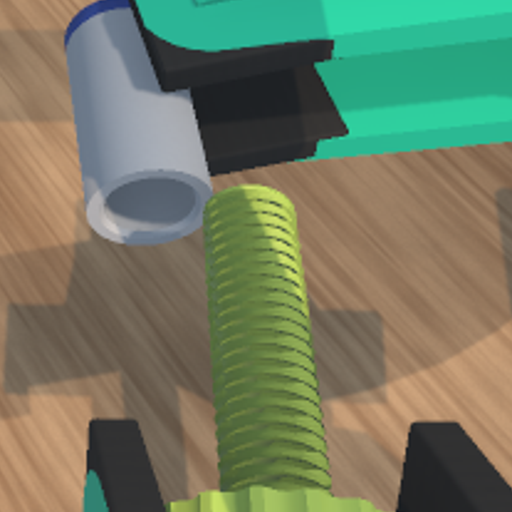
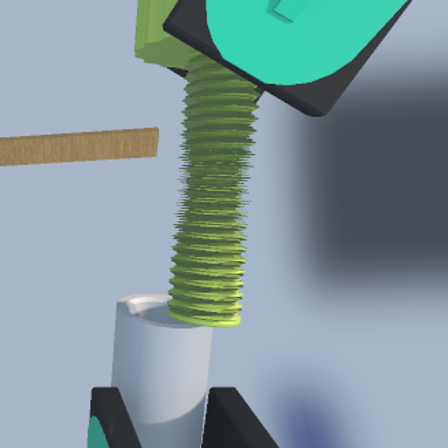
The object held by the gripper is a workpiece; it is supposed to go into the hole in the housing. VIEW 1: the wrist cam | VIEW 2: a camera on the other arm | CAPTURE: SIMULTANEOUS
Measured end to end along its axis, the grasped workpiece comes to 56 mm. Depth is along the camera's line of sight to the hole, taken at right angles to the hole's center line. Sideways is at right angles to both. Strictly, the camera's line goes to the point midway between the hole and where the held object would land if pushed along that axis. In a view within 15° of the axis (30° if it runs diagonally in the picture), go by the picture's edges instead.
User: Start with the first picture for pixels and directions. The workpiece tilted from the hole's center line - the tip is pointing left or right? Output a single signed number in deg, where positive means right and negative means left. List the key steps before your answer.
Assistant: Tip at (247, 210)
30 mm back along its center line: (268, 420)
If it were straight, that would be at (304, 425)
The difference has a component of 34.5 px left
At about 9.2 px/mm, that's 34.5 / 9.2 = 3.8 mm
Its tail end leans asin(3.8 / 30) = 7° that way, so its tip points right
=> +7
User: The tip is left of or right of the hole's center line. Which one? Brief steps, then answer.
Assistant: Tip at (247, 210), hole at (150, 209)
Gap along the axis ≈ 3.3 mm
Pushed straight in, it lands at (242, 190)
Its miss has a component of 94.2 px right
Scale that way ≈ 7.47 px/mm
Offset = 94.2 / 7.47 = 12.6 mm
=> Right
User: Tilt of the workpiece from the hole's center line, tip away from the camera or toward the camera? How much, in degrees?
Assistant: Away, 4 deg
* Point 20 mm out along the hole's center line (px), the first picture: (173, 337)
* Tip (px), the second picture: (202, 318)
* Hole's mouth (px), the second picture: (163, 309)
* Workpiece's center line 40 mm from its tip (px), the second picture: (221, 79)
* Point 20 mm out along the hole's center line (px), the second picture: (172, 206)
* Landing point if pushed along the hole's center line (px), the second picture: (200, 337)
